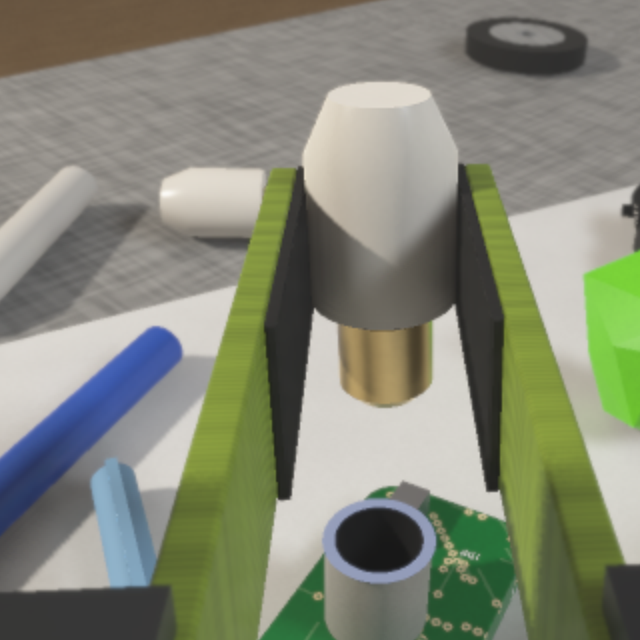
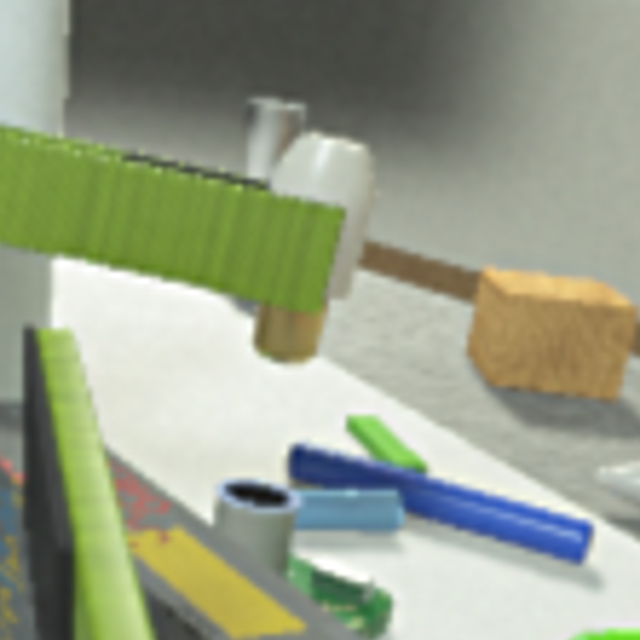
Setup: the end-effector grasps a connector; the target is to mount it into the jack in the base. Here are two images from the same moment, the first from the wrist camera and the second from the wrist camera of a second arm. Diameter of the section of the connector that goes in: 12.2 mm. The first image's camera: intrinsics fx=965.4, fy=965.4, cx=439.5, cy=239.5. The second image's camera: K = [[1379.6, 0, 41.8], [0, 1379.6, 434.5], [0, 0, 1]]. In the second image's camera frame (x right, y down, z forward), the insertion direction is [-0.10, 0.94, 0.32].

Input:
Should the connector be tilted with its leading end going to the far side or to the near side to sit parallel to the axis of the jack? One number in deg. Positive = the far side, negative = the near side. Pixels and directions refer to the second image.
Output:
3.4
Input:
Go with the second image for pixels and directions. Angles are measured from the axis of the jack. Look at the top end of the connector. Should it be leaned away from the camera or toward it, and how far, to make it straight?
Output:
Toward the camera, 3.4 degrees
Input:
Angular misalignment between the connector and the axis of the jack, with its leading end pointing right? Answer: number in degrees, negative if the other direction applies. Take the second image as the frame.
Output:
-4.7
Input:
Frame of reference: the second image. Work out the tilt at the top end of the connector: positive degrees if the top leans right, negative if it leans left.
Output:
+4.7°
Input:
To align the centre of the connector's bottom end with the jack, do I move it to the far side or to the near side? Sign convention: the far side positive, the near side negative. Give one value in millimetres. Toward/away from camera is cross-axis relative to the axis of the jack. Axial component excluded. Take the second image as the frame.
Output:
0.0
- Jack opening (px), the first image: [379, 538]
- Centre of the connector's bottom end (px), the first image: [386, 390]
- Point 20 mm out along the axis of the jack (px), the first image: [384, 429]
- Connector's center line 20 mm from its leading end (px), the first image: [383, 251]
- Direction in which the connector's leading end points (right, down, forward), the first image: [0.00, 0.92, 0.40]
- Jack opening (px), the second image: [258, 494]
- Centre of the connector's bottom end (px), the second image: [280, 359]
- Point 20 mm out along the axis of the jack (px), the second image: [274, 394]
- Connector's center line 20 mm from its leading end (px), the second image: [306, 252]
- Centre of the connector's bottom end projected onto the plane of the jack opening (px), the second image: [258, 494]
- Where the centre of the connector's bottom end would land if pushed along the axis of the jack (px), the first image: [379, 538]
